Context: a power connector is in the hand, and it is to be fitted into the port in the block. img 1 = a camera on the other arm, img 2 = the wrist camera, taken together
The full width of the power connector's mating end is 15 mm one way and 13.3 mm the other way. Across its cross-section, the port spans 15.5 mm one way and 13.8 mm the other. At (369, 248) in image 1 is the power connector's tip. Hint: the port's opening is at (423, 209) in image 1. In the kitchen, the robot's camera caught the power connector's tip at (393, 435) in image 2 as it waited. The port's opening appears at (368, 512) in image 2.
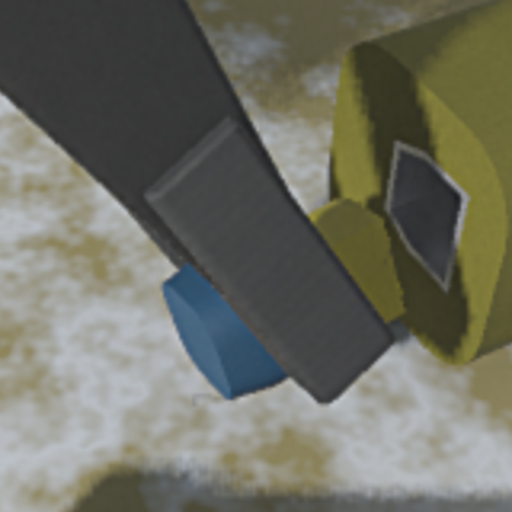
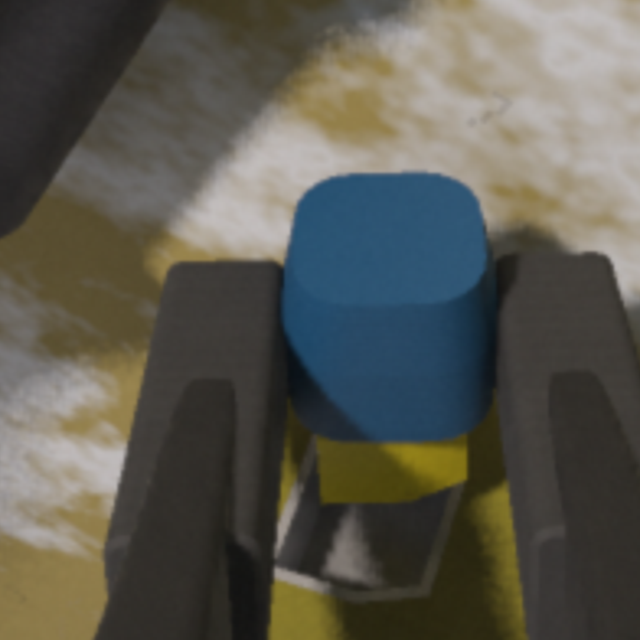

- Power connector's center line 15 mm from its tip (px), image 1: (275, 298)
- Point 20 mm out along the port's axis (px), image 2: (357, 410)
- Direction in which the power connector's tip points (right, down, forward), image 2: [0.02, 0.77, 0.64]
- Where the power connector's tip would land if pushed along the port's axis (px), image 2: (396, 471)
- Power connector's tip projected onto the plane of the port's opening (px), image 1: (413, 230)
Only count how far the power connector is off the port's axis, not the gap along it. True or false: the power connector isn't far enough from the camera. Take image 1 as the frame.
False
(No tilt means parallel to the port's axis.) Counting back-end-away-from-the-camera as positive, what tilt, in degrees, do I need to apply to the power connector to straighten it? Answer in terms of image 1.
-6.0 degrees
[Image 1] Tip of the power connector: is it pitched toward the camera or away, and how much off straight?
Toward, 6.0°
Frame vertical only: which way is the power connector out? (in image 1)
Toward the bottom
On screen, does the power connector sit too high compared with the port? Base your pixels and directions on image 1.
No
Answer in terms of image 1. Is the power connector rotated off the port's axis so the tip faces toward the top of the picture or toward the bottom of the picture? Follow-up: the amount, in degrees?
6.6° up
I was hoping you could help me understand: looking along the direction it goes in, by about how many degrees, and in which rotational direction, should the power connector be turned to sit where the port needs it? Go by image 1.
19.3° clockwise
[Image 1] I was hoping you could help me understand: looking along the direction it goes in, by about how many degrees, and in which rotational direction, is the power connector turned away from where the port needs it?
19.3° counterclockwise
